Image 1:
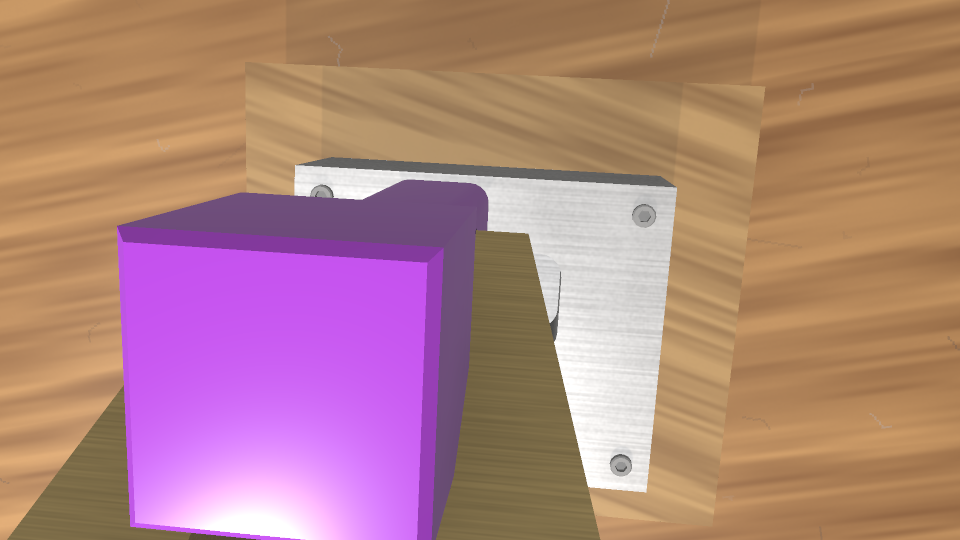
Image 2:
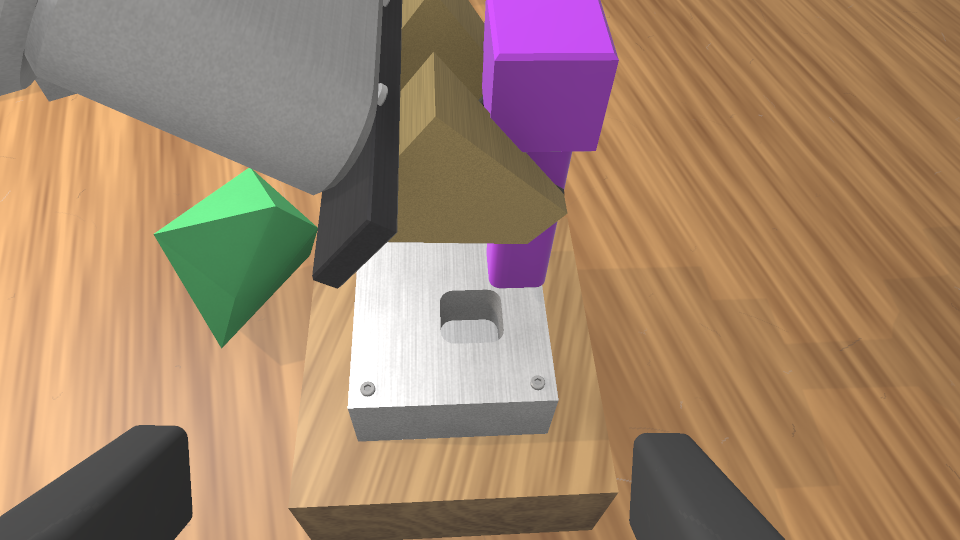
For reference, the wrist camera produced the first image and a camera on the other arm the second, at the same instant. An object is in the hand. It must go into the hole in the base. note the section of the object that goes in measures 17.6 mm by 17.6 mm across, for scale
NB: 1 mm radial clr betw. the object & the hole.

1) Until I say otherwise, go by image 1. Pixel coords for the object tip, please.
(437, 230)

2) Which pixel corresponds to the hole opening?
(508, 301)

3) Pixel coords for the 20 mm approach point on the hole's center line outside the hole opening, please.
(500, 329)

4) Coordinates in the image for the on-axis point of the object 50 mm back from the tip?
(376, 294)

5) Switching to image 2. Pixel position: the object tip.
(515, 264)

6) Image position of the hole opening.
(471, 315)

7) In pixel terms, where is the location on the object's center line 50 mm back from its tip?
(531, 146)

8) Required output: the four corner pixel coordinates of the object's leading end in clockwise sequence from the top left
(485, 243), (539, 242), (546, 287), (489, 288)

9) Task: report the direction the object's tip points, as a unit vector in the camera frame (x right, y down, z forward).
[-0.03, 0.59, 0.81]

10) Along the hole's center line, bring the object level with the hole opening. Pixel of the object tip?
(513, 281)

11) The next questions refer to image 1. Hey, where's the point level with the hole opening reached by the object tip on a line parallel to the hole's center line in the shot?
(444, 223)

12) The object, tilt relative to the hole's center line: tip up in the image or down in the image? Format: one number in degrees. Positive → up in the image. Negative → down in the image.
0

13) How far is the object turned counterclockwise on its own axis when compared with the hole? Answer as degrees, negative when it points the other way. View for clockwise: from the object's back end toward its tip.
0

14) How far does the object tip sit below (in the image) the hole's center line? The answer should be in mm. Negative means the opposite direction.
-14.9

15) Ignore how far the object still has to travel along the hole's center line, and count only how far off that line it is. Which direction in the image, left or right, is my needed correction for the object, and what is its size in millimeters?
Right, 12.1 mm

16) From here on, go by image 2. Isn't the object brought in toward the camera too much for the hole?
No

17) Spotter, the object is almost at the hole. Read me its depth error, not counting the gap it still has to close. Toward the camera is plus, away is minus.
-14.9 mm
